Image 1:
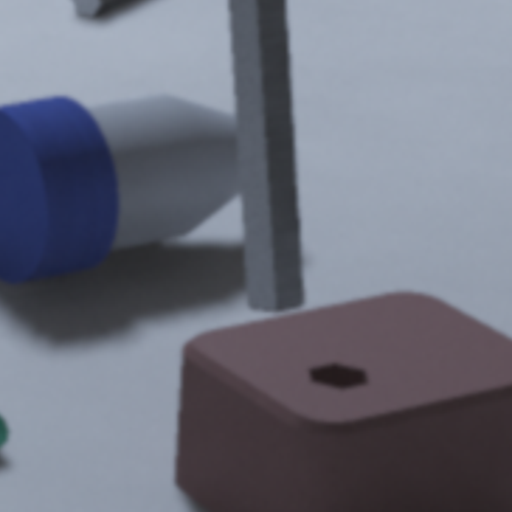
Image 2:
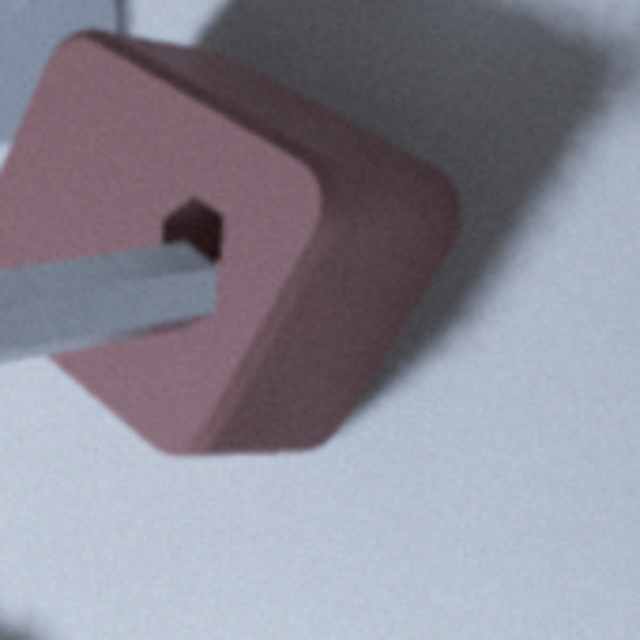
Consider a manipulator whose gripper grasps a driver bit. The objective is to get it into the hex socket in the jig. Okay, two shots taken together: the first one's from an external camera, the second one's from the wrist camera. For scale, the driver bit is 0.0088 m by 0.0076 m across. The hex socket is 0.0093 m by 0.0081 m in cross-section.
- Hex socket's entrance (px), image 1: (338, 376)
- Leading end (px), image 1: (276, 304)
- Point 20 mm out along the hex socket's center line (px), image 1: (349, 245)
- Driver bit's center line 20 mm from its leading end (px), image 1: (268, 165)
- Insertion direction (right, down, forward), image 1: [0.01, 0.92, 0.40]
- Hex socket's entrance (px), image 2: (192, 238)
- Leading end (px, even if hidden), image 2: (187, 285)
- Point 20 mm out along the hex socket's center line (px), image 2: (63, 228)
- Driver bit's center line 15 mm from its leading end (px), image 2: (78, 304)
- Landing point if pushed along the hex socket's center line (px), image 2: (272, 289)
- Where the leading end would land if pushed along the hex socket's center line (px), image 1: (270, 392)

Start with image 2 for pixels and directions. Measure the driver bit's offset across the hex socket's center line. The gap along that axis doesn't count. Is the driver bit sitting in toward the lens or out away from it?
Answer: in

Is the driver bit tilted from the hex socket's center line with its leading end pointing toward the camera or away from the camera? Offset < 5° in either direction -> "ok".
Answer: ok

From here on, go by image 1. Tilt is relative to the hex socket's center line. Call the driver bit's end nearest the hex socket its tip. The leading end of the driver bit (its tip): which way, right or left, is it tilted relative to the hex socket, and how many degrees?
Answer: Right, 7°
